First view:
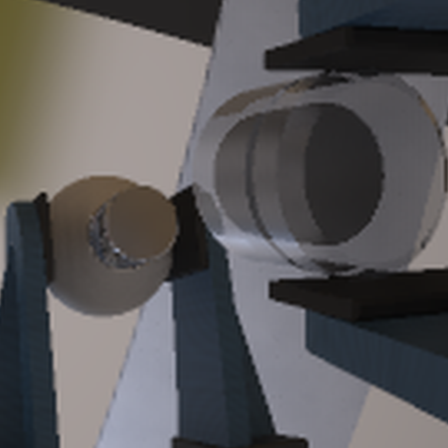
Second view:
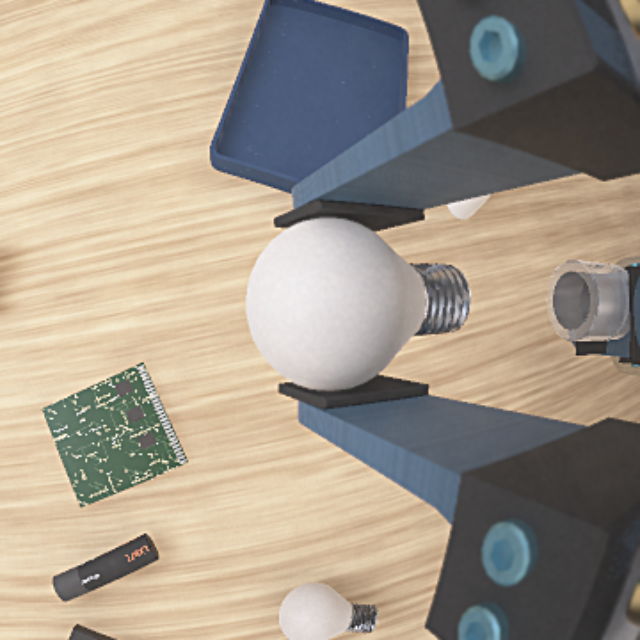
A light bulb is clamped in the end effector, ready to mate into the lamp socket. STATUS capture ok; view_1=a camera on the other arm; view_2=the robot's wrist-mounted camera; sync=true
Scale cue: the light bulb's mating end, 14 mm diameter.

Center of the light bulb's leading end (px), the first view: [142, 222]
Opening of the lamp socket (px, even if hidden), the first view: [269, 175]
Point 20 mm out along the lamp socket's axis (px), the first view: [206, 176]
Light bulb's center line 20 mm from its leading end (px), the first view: [116, 238]
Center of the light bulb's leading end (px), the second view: [449, 298]
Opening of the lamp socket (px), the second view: [570, 300]
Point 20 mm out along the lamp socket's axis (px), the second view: [524, 299]
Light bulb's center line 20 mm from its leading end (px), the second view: [378, 301]
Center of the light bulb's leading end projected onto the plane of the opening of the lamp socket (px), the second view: [591, 301]
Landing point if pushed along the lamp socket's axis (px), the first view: [273, 240]
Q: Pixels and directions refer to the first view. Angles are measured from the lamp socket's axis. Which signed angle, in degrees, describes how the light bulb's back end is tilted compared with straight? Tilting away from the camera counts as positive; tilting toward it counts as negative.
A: +4°
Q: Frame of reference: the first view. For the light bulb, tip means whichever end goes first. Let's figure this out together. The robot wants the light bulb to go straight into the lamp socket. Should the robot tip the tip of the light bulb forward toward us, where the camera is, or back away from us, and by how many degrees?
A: Back away from us, 4 degrees.
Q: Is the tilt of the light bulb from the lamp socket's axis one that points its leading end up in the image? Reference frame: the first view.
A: Yes
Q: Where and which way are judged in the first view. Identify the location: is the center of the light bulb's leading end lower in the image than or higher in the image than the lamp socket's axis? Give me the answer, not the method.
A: Lower
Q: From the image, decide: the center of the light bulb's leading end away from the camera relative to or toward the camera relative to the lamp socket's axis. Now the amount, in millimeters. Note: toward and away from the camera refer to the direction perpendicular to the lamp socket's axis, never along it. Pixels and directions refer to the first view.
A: Away, 1 mm
